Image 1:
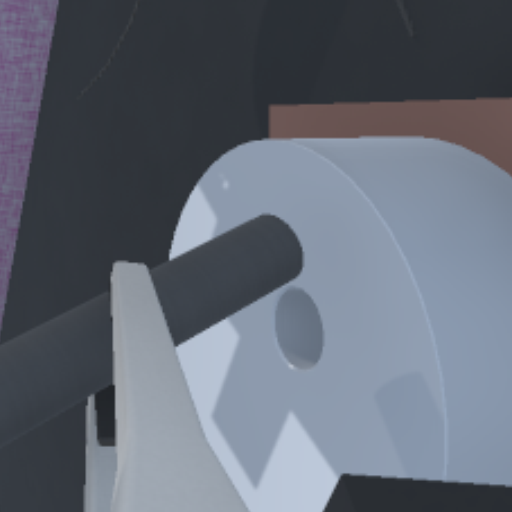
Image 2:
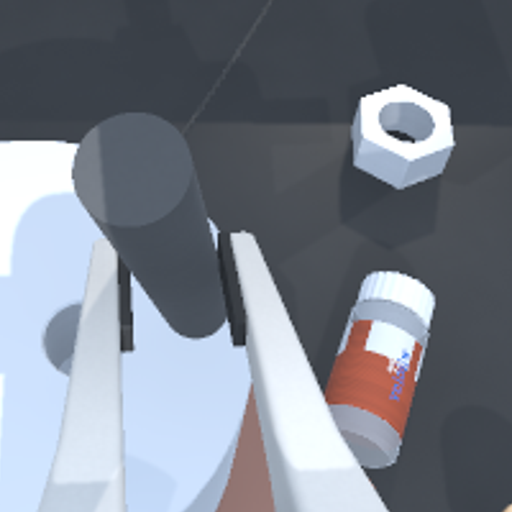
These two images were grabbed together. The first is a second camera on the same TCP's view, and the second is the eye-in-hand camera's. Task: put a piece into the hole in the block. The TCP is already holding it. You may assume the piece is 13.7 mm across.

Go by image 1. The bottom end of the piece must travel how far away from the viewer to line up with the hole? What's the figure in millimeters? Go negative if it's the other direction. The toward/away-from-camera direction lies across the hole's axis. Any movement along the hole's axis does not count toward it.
16.3
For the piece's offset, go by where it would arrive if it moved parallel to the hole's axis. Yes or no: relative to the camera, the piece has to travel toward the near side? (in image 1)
No
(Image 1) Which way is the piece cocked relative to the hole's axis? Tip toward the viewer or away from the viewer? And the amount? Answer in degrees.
away, 7°
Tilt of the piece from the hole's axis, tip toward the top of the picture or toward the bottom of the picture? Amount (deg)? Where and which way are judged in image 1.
up, 19°
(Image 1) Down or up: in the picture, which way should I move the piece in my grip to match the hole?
down
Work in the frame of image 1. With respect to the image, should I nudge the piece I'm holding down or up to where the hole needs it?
down
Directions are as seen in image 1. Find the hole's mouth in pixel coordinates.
(296, 329)
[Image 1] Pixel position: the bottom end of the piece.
(275, 247)
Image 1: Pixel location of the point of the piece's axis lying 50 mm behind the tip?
(61, 362)
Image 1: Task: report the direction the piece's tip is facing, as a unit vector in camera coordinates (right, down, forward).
[0.80, -0.34, 0.49]
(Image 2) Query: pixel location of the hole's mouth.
(84, 337)
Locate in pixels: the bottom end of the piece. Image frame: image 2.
(195, 304)
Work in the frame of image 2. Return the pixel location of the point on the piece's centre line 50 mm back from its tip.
(166, 241)
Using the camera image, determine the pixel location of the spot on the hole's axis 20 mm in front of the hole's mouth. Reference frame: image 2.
(78, 290)
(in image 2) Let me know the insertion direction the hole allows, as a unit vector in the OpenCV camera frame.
[-0.01, 0.65, 0.76]
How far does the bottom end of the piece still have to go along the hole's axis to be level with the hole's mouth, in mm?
13.7 mm
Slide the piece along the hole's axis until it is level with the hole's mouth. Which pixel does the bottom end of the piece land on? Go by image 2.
(192, 335)
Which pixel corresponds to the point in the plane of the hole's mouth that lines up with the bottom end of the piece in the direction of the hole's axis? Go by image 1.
(333, 243)
